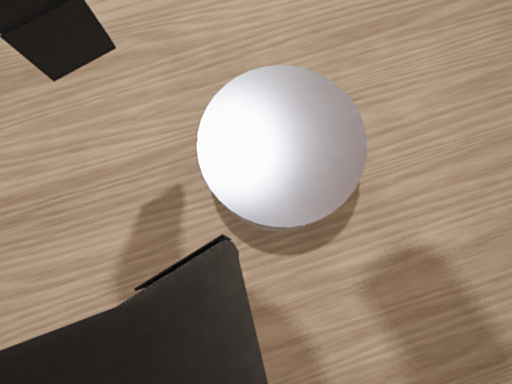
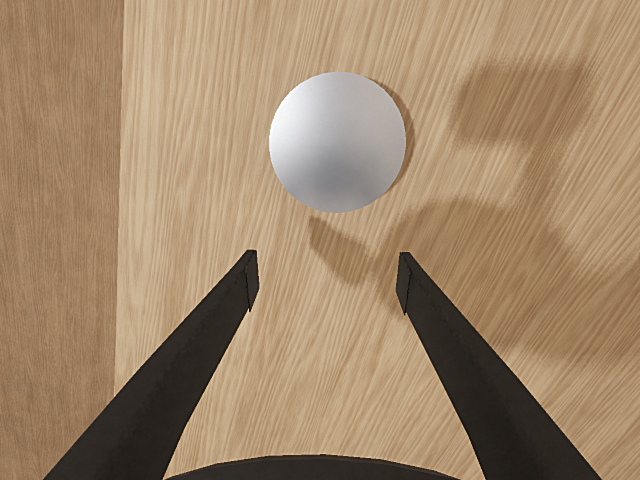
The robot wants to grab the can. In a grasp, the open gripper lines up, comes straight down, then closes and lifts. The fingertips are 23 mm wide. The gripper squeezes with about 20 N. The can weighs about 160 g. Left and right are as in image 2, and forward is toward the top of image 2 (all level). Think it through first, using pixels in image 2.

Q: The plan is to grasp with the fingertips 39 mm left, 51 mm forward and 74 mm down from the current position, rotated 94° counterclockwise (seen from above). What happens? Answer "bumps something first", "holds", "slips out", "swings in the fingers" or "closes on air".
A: Open fingertips: [263, 92] and [276, 203]
Their height above the table: 19 mm
Way in: clear.
The fingers overlap it by 16 mm from their tips.
They meet a corner or a slope.
That's too steep for friction to hold.
Answer: slips out
